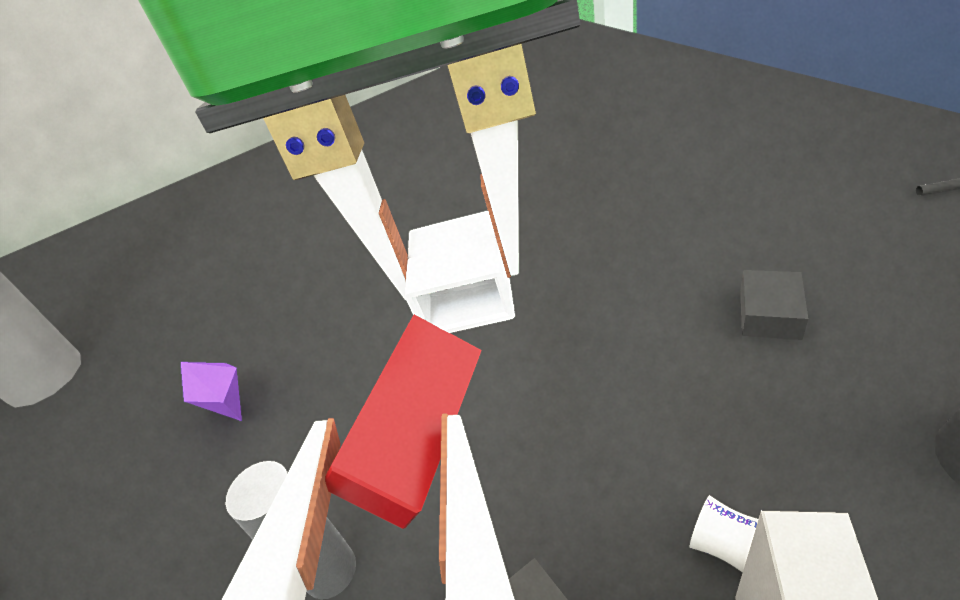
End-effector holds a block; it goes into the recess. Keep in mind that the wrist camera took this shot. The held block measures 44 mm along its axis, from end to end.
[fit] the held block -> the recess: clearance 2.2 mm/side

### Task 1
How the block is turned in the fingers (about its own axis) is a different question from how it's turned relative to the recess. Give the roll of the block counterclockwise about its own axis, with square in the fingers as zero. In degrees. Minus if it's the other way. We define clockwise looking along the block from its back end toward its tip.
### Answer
-27
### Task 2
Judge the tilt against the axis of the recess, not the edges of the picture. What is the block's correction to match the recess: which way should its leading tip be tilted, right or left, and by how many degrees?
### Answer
Left, 18 degrees
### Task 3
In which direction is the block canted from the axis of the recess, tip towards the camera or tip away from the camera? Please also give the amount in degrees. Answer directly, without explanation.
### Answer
3° away
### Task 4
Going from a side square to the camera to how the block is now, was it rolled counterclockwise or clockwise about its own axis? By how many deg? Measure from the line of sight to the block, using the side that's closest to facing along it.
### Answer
5° clockwise
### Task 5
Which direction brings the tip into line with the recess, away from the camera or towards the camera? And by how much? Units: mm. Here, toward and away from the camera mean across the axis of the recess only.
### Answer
8 mm away
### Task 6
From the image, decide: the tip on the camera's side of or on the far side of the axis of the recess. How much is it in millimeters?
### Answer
8 mm to the camera's side
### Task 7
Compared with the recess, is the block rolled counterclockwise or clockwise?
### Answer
Clockwise
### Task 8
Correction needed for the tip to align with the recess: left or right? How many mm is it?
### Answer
5 mm right
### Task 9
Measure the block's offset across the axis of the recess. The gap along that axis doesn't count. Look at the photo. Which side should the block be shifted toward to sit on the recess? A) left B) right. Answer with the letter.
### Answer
B
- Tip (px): (441, 341)
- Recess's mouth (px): (461, 306)
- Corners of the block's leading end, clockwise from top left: (416, 315), (478, 349), (466, 366), (405, 334)
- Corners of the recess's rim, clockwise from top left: (415, 298), (494, 280), (505, 313), (430, 331)
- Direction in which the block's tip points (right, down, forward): [0.25, -0.61, 0.75]
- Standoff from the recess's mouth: 21 mm
